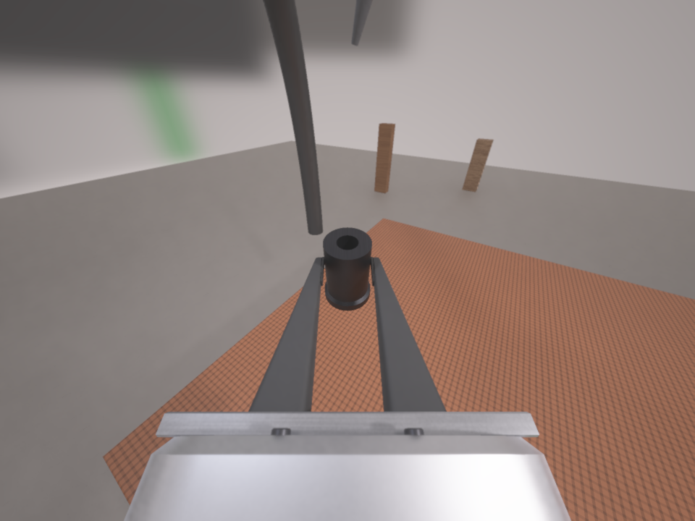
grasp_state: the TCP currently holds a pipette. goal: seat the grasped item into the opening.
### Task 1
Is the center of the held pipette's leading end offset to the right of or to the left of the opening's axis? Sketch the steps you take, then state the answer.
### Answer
Tip at x=354, y=44, opening at x=347, y=242
Gap along the axis ≈ 68.9 mm
Pushed straight in, it lands at x=351, y=241
Its miss has a component of 4.0 px right
Scale that way ≈ 2.09 px/mm
Offset = 4.0 / 2.09 = 1.9 mm
Final answer: right

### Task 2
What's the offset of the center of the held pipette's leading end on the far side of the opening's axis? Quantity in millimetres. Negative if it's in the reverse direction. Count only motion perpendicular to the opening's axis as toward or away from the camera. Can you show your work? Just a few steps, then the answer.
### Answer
Tip at x=354, y=44, opening at x=347, y=242
Gap along the axis ≈ 68.9 mm
Pushed straight in, it lands at x=351, y=241
Its miss has a component of 1.4 px to the far side
Scale that way ≈ 1.36 px/mm
Offset = 1.4 / 1.36 = 1.0 mm
Final answer: 1.0

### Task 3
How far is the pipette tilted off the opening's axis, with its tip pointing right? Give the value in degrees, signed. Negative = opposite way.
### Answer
-15

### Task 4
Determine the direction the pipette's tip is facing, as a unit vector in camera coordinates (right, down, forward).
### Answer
[-0.26, 0.61, 0.74]

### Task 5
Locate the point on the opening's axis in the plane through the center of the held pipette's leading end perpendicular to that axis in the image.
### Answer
x=347, y=44
